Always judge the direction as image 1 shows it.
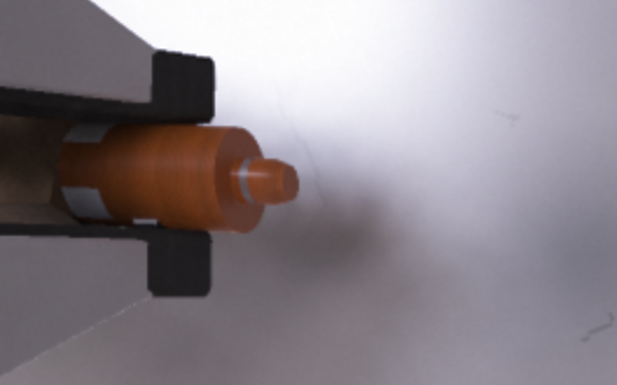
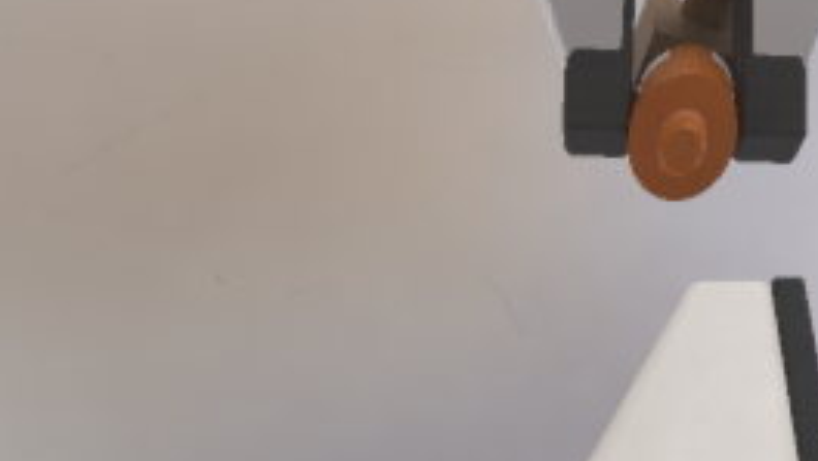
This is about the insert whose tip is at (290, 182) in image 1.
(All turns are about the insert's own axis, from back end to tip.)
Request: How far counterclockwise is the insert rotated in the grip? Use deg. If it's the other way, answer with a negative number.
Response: -17.7
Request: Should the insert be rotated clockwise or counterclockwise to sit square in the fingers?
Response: counterclockwise
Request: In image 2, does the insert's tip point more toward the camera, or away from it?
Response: toward
